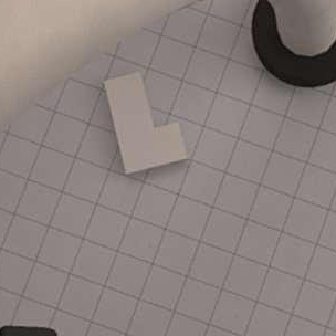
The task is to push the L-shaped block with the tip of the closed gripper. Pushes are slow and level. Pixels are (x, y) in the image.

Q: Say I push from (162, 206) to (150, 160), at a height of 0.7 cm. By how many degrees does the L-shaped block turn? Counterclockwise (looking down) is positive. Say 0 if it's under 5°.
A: 0
